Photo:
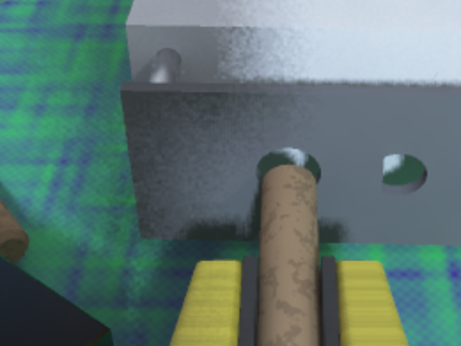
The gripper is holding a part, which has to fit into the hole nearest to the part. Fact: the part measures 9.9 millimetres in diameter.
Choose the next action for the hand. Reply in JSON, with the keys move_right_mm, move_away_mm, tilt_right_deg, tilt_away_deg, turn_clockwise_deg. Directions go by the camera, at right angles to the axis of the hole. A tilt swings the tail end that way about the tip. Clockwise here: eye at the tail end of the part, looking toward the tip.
{"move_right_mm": -0.2, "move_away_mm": 0.1, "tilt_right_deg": -2, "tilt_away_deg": 0, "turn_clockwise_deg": 0}
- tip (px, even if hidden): (289, 179)
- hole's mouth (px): (288, 173)
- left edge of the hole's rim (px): (256, 171)
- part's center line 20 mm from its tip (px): (289, 263)
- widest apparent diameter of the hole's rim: 65 px
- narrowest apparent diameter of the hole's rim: 48 px
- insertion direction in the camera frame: [0.03, -0.57, 0.82]
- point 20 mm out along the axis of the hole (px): (284, 255)
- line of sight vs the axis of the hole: 43°
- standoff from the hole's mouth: 0.2 cm
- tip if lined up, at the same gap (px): (288, 180)
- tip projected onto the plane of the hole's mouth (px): (289, 172)
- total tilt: 2°
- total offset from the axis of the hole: 0.0 cm
